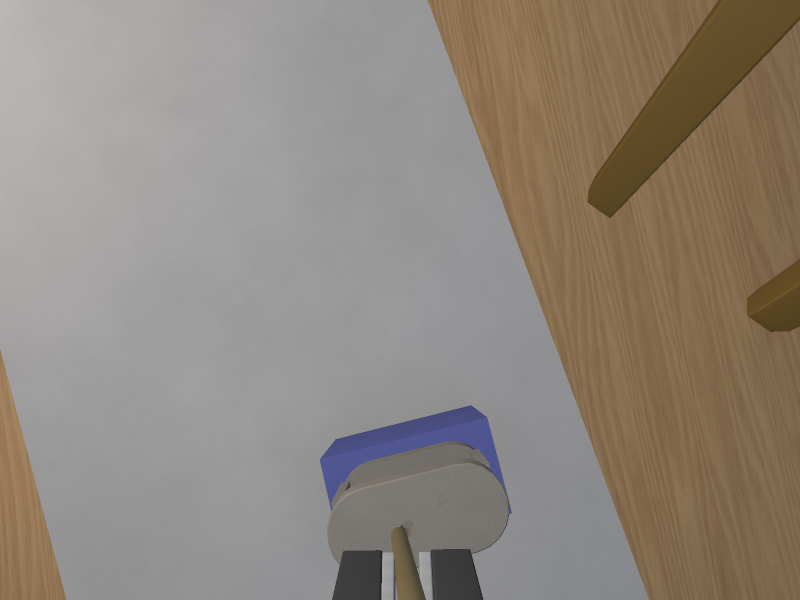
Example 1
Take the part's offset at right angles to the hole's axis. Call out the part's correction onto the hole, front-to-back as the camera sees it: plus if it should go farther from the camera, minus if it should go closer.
+2 mm
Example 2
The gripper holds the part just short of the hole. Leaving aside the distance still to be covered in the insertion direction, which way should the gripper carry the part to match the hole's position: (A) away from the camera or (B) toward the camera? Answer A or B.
A
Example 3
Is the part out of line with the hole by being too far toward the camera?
Yes
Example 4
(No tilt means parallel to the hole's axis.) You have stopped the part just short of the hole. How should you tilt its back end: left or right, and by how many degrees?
Left, 2°
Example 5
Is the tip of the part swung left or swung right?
It's swung left.
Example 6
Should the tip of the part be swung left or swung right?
It should be swung right.
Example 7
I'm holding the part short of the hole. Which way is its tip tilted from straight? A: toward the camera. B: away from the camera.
B
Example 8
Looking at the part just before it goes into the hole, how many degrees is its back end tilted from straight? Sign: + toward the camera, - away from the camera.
+10°
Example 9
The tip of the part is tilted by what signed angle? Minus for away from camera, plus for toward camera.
-10°
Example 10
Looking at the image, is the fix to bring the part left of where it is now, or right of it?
The fix is to bring it right.
